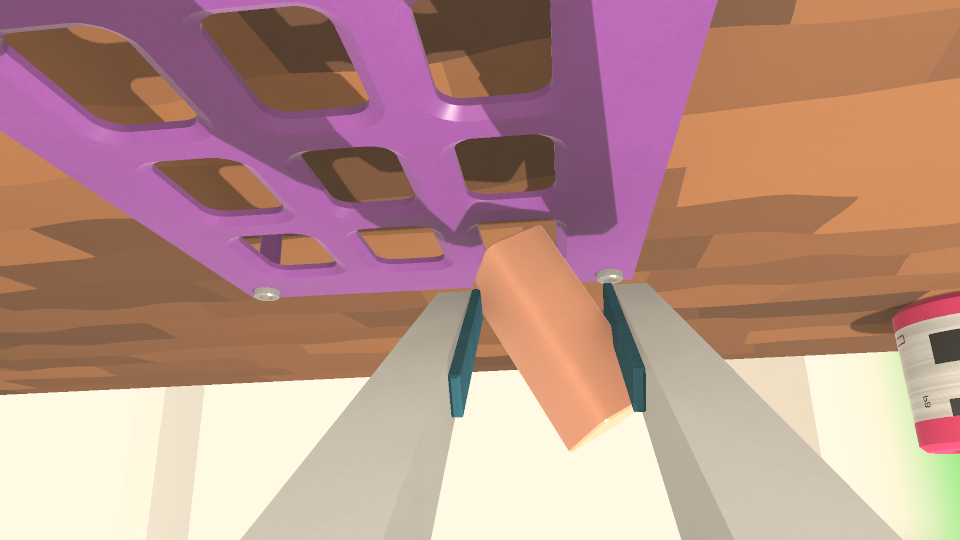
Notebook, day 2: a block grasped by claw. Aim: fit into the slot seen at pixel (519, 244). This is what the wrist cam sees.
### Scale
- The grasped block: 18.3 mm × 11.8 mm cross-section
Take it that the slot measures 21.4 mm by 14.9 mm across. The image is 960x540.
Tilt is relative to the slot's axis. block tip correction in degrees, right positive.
30
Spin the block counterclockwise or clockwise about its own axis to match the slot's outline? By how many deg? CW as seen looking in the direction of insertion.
Counterclockwise, 20°
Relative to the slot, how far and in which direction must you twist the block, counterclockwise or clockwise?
Twist it 20° counterclockwise.
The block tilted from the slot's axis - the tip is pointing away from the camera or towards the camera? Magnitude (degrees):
Away, 3°
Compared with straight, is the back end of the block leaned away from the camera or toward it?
Toward the camera
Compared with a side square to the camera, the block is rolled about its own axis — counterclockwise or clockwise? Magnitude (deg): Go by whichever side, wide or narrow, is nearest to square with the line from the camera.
Clockwise, 27°
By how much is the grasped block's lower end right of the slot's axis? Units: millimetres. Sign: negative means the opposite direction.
-3.0
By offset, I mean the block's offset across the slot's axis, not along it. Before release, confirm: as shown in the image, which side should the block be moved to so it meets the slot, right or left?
Right
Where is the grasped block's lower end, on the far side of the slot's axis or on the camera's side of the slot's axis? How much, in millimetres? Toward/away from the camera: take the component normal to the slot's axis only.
Camera's side, 10.1 mm
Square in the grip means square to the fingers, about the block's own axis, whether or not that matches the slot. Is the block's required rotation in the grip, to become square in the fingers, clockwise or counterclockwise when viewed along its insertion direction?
Counterclockwise
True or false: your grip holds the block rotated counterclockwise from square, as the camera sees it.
False
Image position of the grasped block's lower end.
[503, 259]
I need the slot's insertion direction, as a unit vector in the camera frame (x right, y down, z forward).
[-0.02, -0.95, 0.32]
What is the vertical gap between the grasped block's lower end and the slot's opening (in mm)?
6.6 mm
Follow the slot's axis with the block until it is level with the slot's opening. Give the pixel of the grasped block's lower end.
[502, 225]
